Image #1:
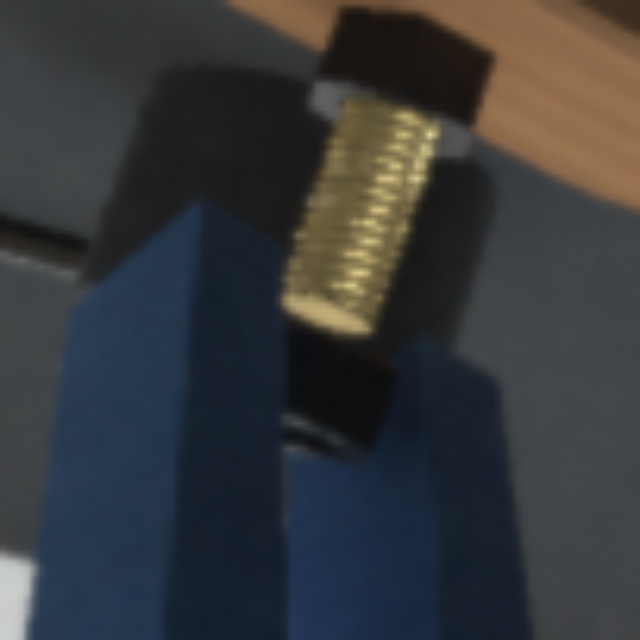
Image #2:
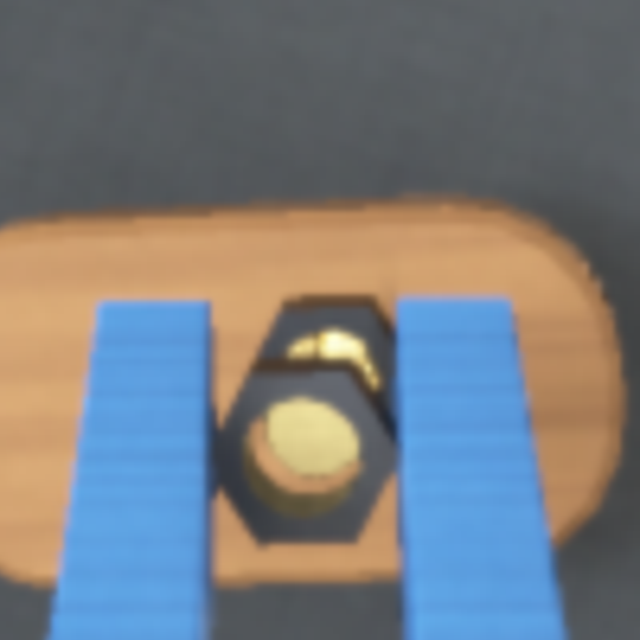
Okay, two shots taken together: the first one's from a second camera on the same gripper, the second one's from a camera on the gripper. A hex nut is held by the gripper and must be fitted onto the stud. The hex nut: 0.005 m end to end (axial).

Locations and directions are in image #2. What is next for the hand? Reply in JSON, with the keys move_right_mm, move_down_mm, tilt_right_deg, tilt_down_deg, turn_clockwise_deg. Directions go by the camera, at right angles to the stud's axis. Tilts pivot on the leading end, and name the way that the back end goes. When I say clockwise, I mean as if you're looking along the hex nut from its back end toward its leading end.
{"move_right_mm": 0.2, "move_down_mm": 0.0, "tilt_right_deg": 0, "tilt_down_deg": 0, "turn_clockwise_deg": 0}
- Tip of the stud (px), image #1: x=325, y=314
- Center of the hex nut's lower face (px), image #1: x=316, y=349
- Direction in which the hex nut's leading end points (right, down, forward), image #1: [0.32, -0.89, 0.32]
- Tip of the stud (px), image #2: x=314, y=429
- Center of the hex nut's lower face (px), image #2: x=308, y=437
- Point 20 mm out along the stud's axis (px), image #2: x=286, y=519
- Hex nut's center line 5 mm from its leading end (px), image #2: x=301, y=458
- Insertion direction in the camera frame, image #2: [0.11, -0.07, 0.99]
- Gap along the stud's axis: 2.1 mm
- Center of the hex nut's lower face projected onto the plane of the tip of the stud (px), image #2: x=311, y=429
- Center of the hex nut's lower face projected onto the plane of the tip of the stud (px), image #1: x=328, y=315
